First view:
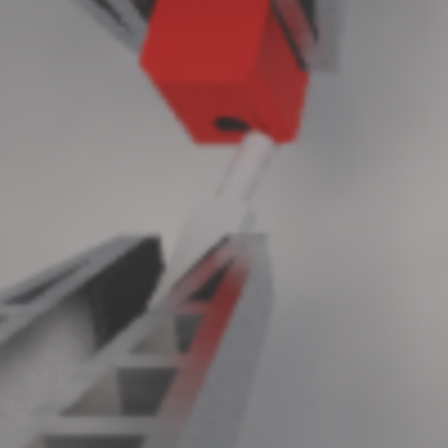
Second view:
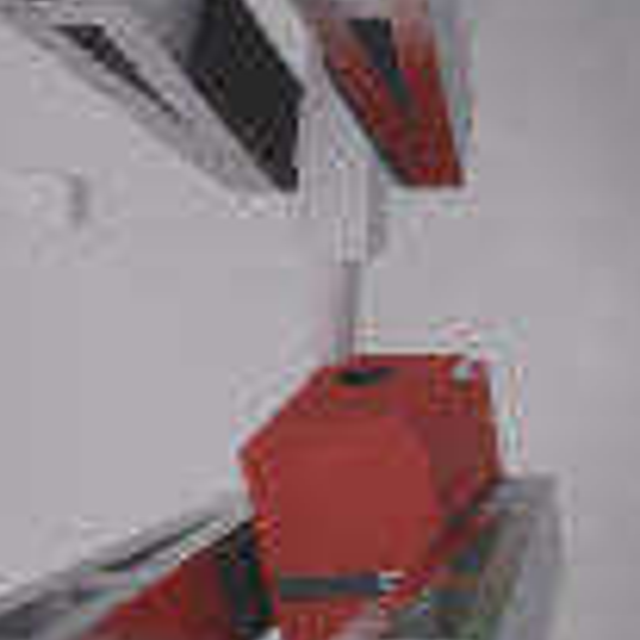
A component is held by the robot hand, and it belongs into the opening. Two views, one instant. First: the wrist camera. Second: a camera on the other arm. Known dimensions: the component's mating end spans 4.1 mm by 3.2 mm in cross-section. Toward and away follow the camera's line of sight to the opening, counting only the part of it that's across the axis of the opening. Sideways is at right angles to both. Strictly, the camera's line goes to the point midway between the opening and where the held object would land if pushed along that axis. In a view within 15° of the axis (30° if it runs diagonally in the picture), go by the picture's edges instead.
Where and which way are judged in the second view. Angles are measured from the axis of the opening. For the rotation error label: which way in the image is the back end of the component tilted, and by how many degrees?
Right, 13°

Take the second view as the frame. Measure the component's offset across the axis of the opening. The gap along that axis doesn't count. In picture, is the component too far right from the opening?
No

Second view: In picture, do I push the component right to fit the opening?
Yes

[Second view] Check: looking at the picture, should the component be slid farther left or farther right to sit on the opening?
Farther right

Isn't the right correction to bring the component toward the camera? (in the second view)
Yes
